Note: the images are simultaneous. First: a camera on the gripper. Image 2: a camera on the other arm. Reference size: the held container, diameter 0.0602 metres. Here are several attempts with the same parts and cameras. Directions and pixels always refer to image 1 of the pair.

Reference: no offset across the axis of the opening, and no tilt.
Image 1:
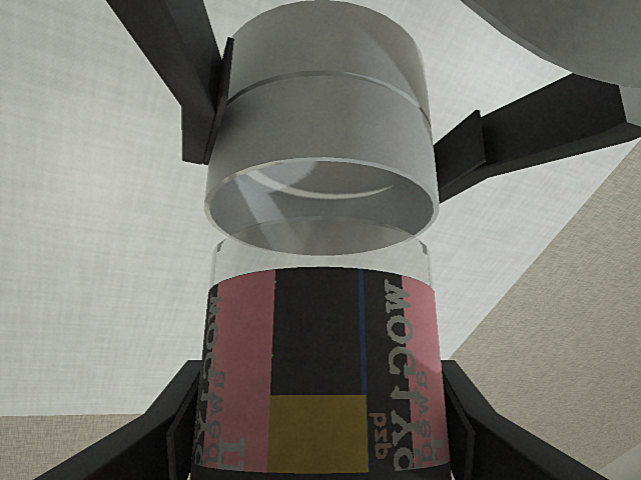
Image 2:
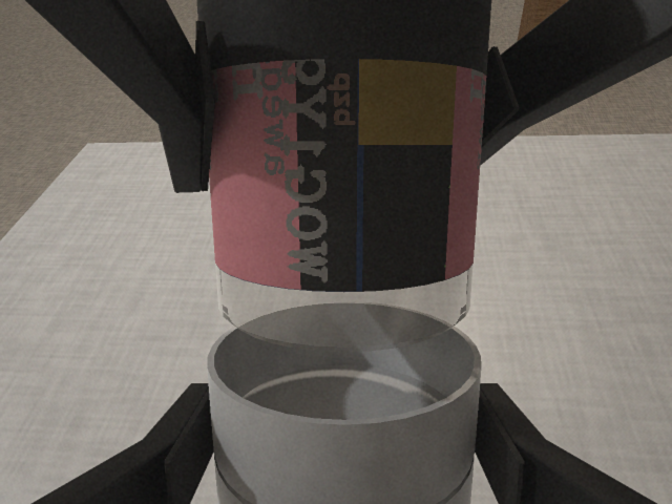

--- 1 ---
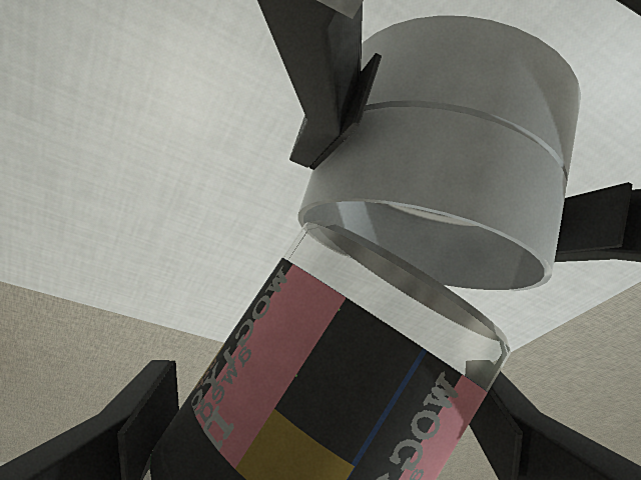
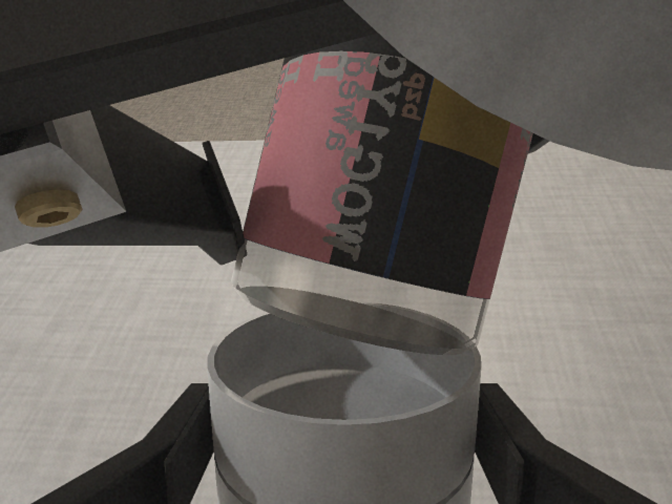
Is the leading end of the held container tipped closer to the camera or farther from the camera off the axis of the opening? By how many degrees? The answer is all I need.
5 degrees closer
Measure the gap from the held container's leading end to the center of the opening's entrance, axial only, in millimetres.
9.0
